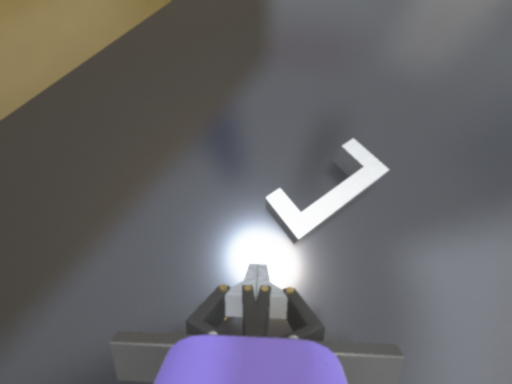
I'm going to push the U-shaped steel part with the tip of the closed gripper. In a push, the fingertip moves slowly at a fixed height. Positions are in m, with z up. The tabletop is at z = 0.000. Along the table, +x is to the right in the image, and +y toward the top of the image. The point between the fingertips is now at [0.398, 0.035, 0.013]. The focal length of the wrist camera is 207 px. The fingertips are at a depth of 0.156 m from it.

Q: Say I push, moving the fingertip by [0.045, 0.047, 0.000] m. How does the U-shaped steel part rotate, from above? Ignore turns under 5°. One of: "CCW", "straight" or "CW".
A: straight
